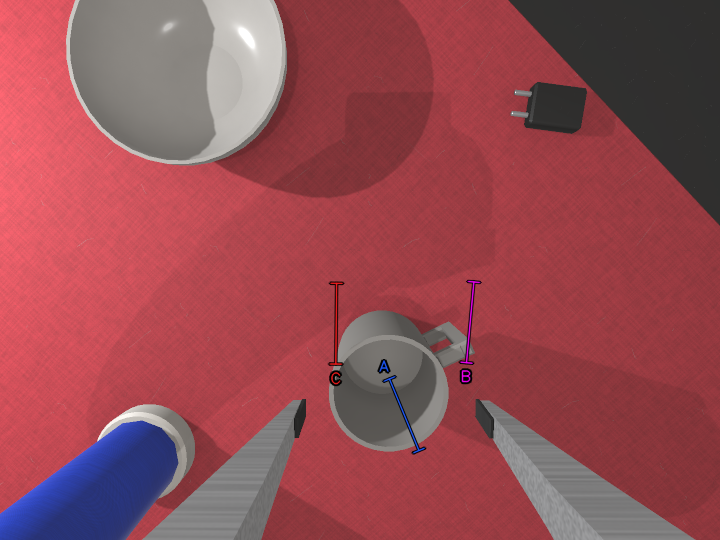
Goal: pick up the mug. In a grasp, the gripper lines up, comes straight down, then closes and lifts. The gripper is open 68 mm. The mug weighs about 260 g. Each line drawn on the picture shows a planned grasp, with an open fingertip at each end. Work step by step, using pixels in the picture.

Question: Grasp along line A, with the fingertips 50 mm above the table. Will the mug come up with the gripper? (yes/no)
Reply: Open fingertips: [389, 378] and [418, 450]
Way in: clear.
The fingers overlap it by 46 mm from their tips.
Width at the pads: 3 mm
Once gripped, the pads press on it head-on.
Weight: about 260 g
Center of mass: [390, 364], 42 mm horizontally from the middle of where it's gripped
The pads can hold that.
Answer: yes
